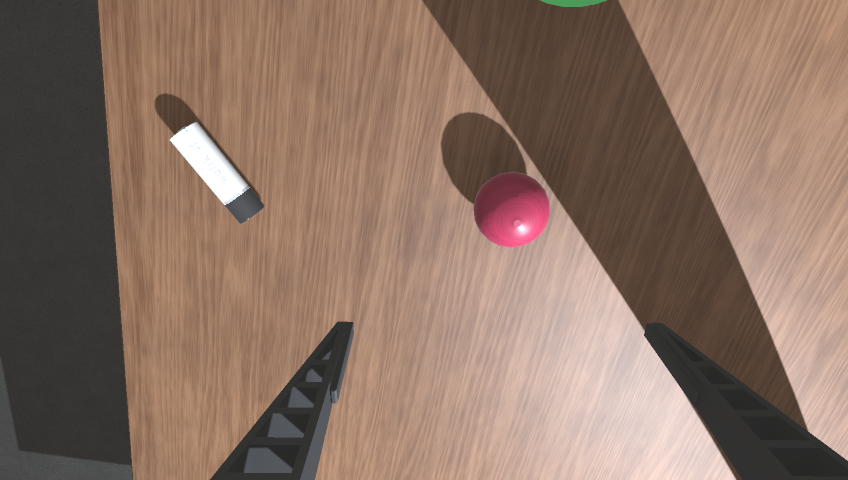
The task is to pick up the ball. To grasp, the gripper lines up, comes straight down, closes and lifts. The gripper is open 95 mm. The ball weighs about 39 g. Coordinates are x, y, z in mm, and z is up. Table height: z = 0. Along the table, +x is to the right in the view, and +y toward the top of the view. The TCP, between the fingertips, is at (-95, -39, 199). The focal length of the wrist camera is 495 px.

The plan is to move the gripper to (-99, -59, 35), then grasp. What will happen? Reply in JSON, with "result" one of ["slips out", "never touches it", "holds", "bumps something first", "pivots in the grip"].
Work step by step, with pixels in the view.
Open fingertips: (384, 212) and (531, 212)
Their height above the table: 35 mm
Way in: a finger hits the ball at (534, 222).
Answer: {"result": "bumps something first"}

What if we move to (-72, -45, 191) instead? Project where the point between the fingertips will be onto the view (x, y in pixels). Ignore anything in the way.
(560, 331)

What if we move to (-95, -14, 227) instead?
(519, 308)
